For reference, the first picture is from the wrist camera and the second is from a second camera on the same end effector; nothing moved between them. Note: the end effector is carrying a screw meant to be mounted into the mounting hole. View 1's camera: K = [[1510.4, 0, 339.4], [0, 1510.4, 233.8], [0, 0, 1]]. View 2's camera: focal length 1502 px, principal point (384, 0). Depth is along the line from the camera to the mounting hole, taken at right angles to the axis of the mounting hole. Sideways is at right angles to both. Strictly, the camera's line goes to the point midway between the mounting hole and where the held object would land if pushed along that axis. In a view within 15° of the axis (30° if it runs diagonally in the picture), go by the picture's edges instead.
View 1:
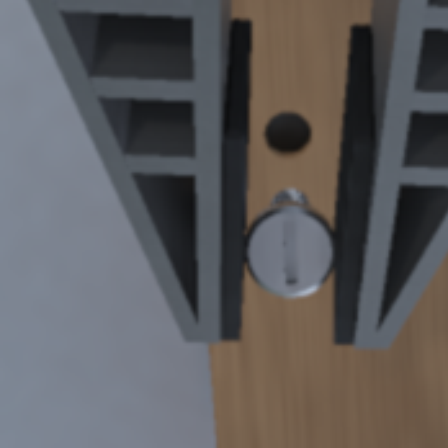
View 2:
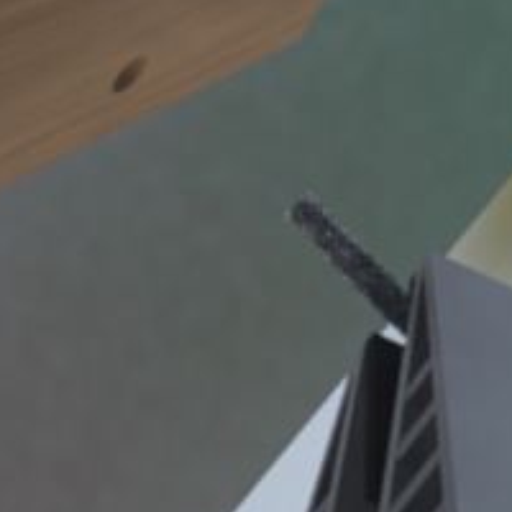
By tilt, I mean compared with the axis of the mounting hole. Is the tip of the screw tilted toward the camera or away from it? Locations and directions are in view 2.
away
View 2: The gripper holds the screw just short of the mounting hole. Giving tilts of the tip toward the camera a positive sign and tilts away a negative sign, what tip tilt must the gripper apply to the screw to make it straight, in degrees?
+4°
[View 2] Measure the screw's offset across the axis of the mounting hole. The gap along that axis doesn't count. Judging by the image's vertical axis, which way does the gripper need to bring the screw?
Down
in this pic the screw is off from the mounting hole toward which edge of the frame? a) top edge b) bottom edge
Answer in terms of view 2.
a
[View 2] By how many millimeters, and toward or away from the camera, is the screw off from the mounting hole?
2 mm away from the camera.
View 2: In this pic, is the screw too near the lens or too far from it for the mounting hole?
Too far
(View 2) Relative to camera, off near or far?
Far
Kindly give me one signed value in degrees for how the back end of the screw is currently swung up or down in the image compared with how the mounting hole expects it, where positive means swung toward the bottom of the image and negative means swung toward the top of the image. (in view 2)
+3°
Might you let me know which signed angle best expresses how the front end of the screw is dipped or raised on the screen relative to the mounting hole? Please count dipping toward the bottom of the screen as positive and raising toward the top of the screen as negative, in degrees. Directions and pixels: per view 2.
-3°
